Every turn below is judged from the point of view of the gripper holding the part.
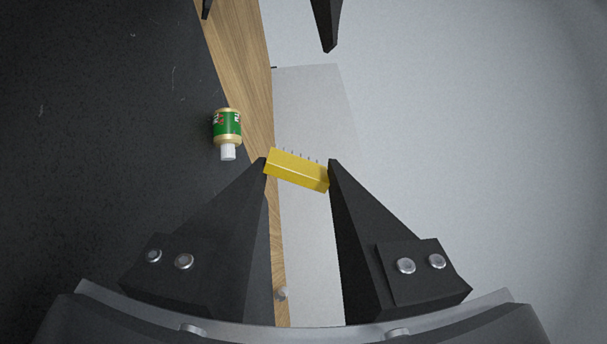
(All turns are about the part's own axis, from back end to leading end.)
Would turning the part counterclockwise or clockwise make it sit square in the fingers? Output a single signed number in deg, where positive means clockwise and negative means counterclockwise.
-21
